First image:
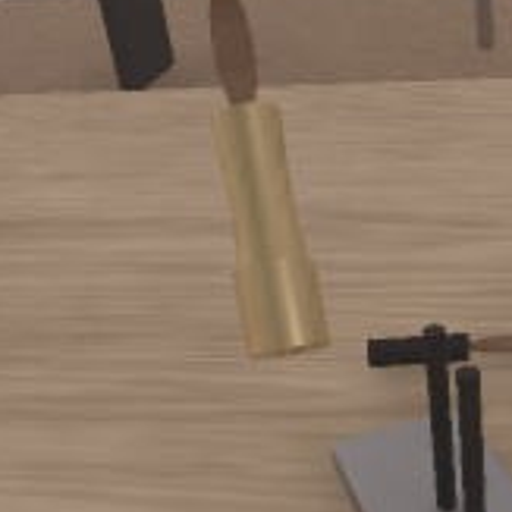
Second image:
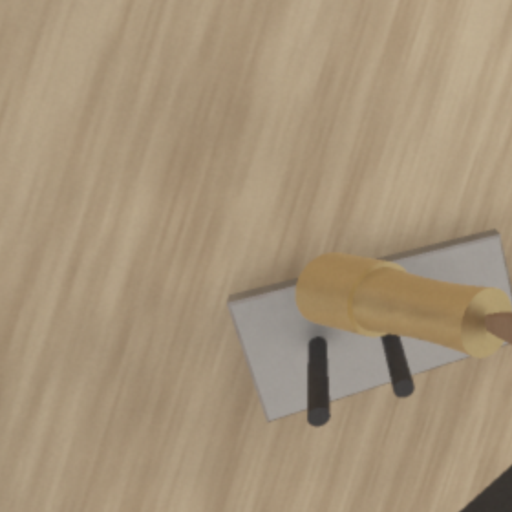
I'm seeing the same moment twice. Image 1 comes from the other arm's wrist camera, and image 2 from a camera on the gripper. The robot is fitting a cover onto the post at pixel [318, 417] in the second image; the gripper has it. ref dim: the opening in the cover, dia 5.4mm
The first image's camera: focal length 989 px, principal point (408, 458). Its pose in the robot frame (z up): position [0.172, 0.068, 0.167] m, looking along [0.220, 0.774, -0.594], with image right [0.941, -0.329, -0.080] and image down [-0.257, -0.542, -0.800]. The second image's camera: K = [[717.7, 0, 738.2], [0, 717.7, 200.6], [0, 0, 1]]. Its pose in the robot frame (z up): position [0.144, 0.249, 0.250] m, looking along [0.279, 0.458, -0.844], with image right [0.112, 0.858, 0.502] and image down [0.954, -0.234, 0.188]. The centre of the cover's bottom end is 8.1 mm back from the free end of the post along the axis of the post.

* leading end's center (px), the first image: (289, 352)
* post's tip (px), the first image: (467, 372)
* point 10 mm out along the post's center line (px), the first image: (465, 328)
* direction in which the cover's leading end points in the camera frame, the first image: [0.18, 0.98, 0.03]
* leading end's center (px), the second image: (329, 287)
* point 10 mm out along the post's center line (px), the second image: (319, 436)
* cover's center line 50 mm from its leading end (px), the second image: (497, 324)
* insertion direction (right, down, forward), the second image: [-0.50, -0.19, 0.84]
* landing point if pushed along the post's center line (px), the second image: (328, 277)
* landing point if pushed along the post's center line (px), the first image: (295, 387)
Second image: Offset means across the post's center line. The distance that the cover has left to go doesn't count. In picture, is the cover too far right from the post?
Yes
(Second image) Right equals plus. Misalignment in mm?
3 mm
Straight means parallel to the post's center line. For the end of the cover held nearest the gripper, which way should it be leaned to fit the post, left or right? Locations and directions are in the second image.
left
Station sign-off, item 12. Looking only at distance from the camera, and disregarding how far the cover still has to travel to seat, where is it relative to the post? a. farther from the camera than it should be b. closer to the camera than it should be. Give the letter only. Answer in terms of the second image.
b
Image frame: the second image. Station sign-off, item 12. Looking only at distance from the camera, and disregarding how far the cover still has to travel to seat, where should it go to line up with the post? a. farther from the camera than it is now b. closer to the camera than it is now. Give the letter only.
a
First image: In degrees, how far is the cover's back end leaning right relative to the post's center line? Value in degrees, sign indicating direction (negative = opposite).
-4
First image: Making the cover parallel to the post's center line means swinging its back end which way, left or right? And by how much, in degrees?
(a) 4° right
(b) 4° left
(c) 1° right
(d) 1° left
a
